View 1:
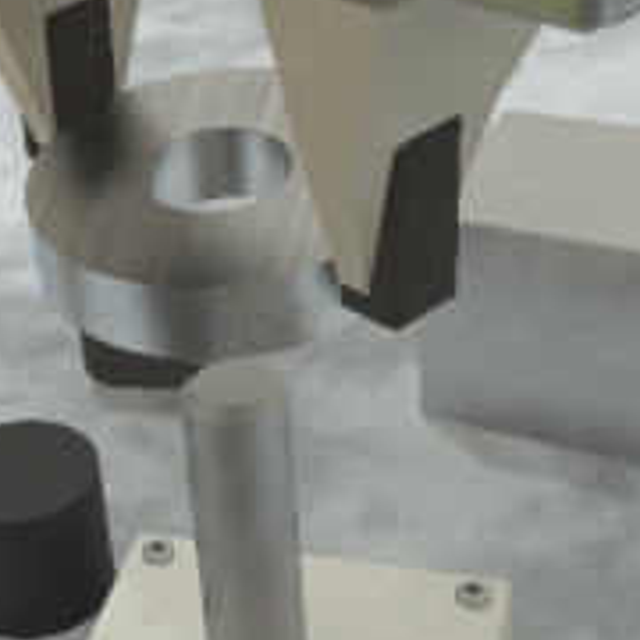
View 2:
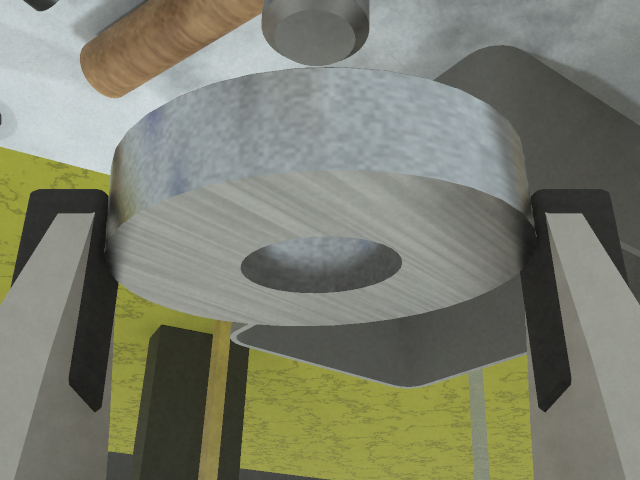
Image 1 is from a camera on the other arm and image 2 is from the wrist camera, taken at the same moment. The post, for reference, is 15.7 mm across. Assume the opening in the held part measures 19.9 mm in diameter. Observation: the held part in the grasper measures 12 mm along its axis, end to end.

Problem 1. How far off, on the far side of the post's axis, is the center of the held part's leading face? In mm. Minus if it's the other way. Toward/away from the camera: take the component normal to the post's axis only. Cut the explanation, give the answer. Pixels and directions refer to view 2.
0
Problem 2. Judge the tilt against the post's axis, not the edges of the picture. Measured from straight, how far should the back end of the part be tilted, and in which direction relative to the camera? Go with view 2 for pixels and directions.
5°, toward the camera
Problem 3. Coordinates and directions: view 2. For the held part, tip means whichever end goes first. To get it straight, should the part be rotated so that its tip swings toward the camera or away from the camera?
Away from the camera
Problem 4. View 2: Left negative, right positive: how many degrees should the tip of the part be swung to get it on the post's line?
4°
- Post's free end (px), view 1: [232, 382]
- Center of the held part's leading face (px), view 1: [225, 238]
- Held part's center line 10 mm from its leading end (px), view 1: [218, 177]
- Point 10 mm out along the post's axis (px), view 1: [227, 323]
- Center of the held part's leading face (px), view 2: [318, 183]
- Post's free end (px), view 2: [314, 39]
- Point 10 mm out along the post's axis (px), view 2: [312, 94]
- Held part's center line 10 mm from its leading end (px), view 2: [321, 255]
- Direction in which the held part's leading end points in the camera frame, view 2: [-0.03, -0.92, 0.38]
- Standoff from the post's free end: 24 mm
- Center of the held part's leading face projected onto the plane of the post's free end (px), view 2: [324, 39]
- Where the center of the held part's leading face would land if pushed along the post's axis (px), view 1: [238, 386]
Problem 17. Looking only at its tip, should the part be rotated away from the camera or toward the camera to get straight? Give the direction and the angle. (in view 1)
Toward the camera, 7°
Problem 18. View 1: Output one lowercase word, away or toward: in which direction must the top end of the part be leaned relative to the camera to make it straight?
away
